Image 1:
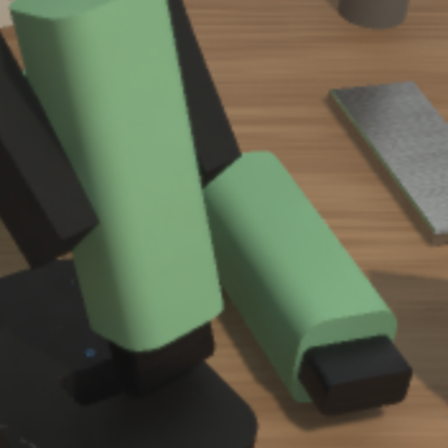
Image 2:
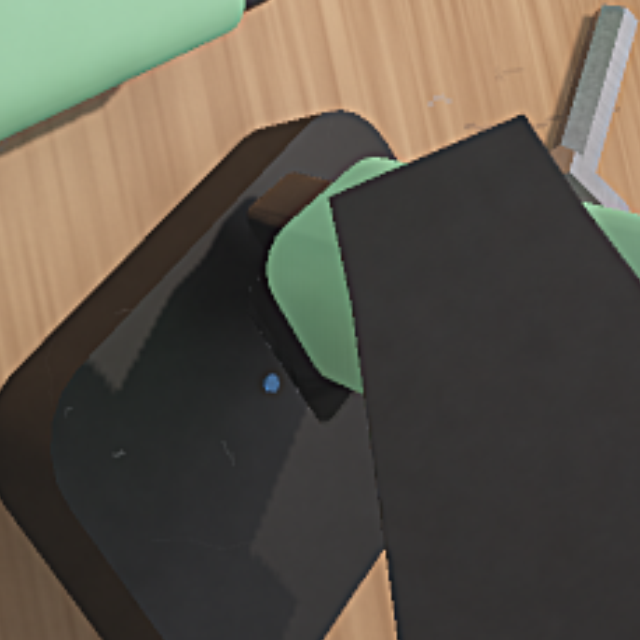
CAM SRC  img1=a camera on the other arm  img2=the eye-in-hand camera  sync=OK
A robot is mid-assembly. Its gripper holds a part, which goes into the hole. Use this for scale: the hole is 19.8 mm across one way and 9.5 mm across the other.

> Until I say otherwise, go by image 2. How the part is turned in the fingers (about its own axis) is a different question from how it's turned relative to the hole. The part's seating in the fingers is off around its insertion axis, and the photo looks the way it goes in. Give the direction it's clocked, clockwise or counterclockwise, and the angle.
counterclockwise, 3°
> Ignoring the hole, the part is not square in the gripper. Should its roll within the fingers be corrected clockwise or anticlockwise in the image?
Clockwise
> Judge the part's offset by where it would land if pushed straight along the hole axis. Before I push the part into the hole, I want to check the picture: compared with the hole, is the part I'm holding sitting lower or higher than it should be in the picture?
higher
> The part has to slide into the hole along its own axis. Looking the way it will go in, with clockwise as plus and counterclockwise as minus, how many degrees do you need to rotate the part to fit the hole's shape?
+3°
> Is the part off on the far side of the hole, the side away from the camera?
No
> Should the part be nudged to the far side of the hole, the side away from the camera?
Yes
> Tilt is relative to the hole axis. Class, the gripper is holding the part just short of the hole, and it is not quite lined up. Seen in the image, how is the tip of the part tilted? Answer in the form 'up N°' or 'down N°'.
up 16°
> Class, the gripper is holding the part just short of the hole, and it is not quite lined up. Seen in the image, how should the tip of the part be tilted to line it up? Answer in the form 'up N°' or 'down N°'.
down 16°
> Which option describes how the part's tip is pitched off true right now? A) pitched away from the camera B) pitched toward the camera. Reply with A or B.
A
